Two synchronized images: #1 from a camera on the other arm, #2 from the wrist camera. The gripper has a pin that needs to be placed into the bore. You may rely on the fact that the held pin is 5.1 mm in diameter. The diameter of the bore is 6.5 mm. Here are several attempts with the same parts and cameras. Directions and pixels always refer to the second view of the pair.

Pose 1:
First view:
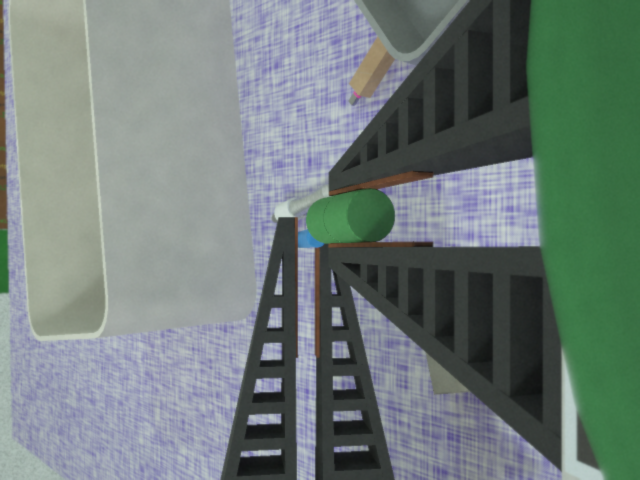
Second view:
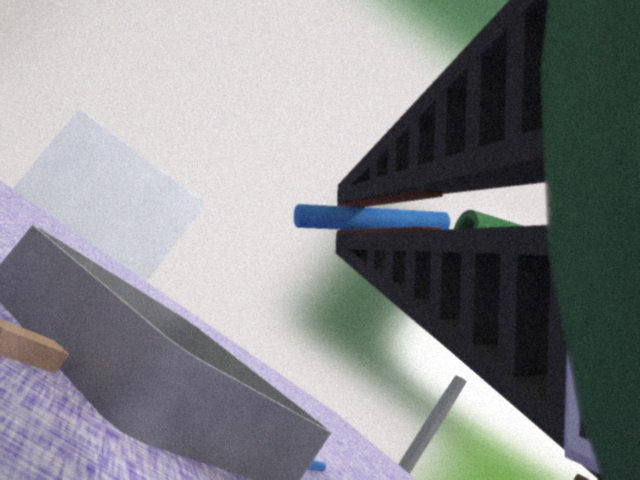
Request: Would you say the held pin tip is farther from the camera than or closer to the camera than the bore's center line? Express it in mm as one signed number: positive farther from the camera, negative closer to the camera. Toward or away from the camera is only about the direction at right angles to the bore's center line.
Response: -3.6
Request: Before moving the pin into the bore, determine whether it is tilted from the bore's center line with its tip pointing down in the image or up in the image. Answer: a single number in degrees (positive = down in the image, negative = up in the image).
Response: -11.8

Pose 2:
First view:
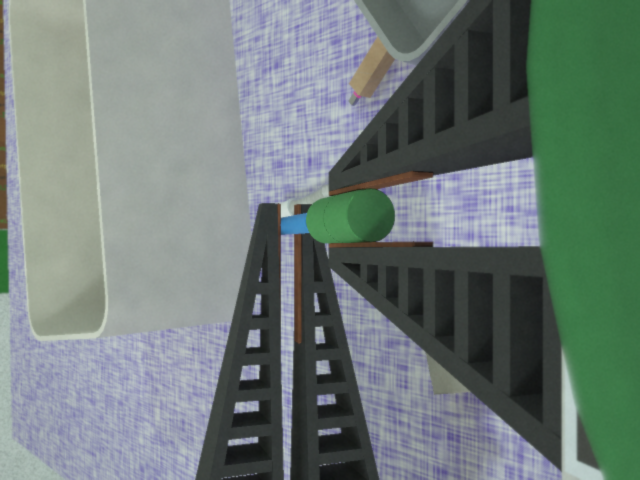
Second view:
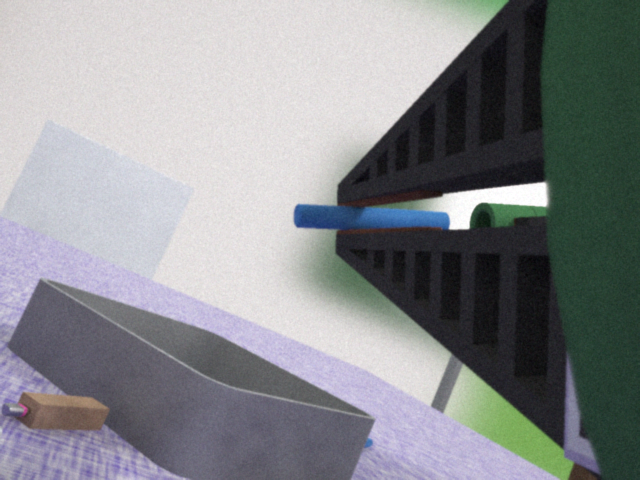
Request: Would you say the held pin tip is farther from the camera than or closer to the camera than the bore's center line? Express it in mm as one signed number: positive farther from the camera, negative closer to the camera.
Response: 0.0
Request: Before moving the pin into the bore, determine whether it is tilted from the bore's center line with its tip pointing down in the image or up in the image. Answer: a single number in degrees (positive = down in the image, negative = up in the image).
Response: 0.0

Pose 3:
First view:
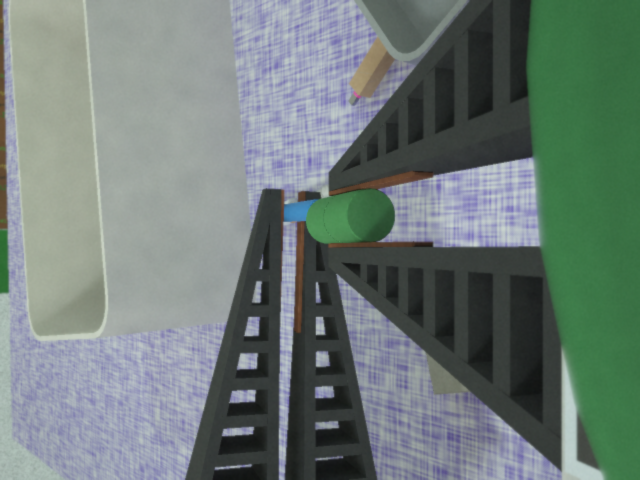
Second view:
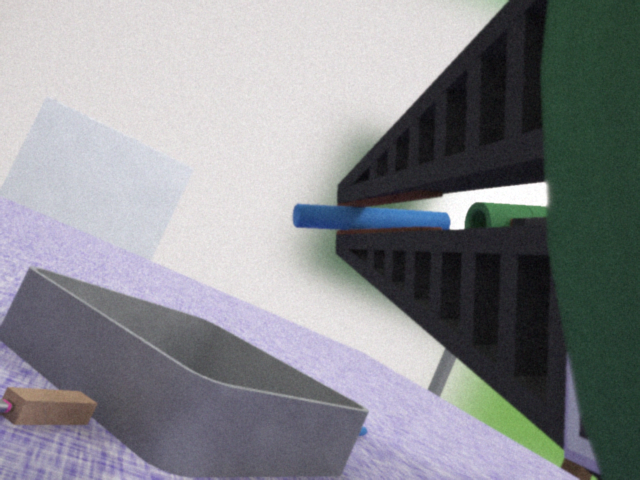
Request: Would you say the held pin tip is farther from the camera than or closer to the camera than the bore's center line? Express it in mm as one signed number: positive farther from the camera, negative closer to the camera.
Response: 2.9
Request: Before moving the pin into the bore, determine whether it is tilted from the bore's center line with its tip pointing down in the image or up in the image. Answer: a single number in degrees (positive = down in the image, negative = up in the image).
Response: 0.1

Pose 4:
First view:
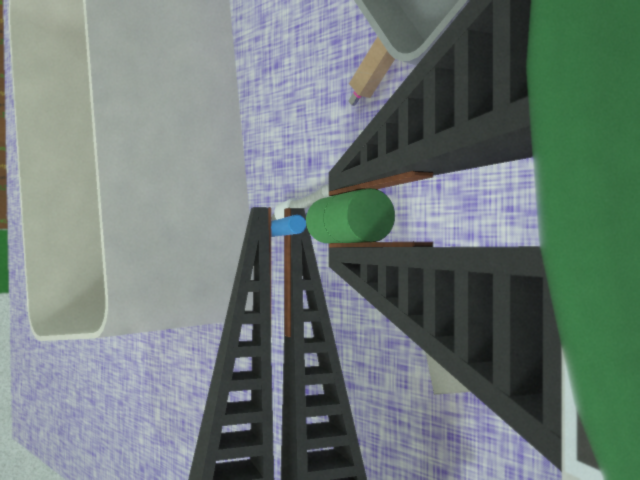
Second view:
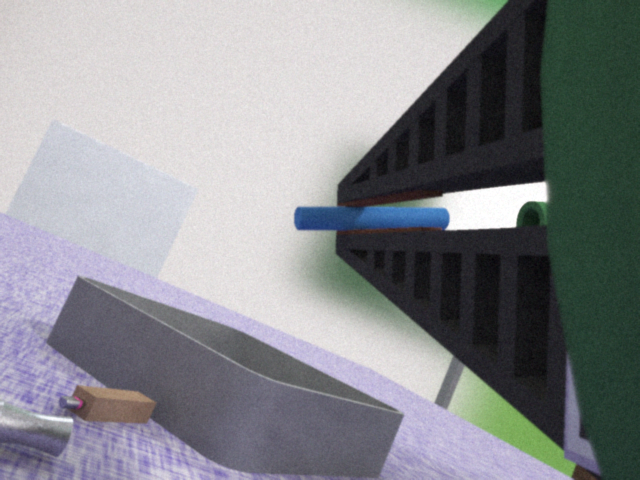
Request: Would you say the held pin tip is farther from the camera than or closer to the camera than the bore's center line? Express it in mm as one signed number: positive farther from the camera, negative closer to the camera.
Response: 0.1
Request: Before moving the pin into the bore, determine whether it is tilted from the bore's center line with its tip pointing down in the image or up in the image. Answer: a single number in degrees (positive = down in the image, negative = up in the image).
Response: -2.4

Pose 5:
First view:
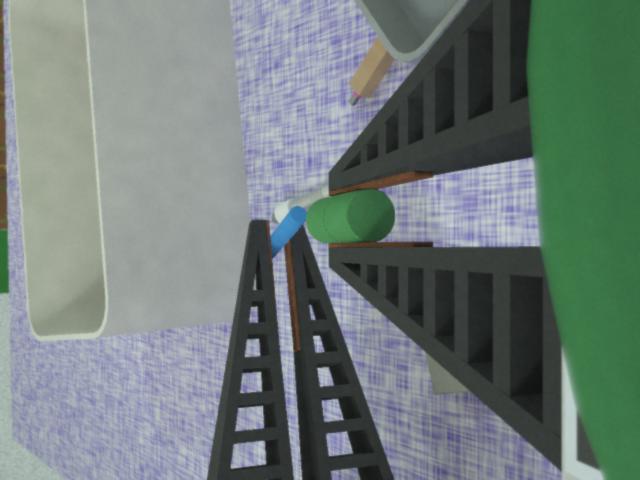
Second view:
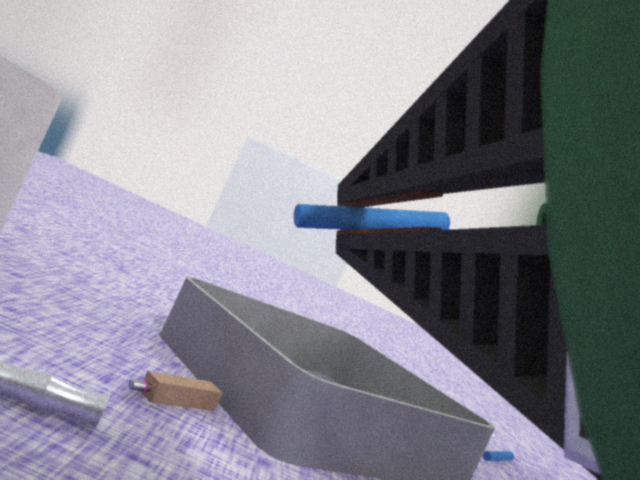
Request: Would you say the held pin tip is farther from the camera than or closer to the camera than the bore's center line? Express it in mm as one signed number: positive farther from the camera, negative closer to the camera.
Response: 2.6
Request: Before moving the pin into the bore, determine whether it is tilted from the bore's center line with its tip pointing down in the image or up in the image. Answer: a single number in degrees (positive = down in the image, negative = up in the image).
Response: 0.5
